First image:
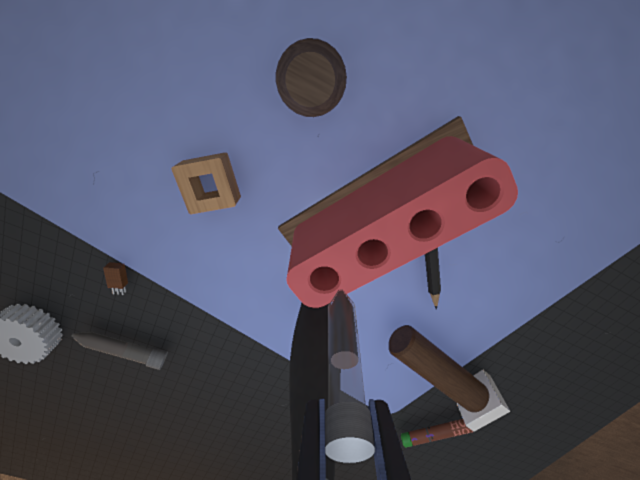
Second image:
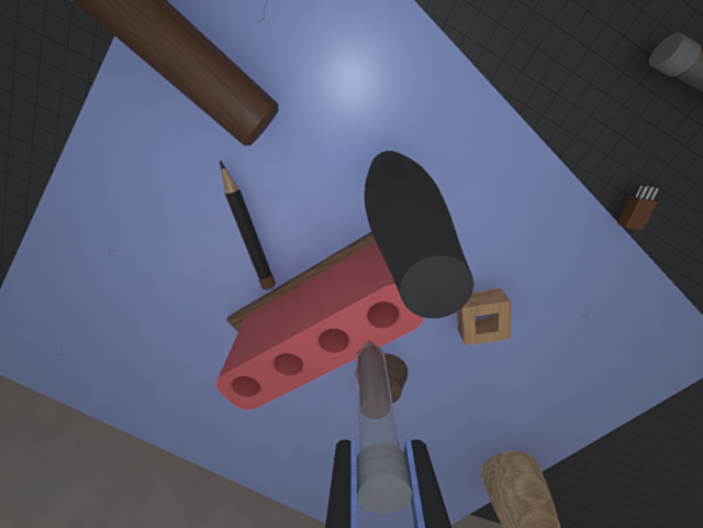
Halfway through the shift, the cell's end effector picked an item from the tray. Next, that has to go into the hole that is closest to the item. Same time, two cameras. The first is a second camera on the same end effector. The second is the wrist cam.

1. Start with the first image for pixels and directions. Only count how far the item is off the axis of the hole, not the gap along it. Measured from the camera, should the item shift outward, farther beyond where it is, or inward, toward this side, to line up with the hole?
Outward
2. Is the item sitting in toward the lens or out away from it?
in
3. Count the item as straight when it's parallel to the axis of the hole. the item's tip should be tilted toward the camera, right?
no
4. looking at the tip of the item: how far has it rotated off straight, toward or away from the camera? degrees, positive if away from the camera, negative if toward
-4.9°
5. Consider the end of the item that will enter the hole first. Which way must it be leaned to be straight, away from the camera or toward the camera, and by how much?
Away from the camera, 4.9°
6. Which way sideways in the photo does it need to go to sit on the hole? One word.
left
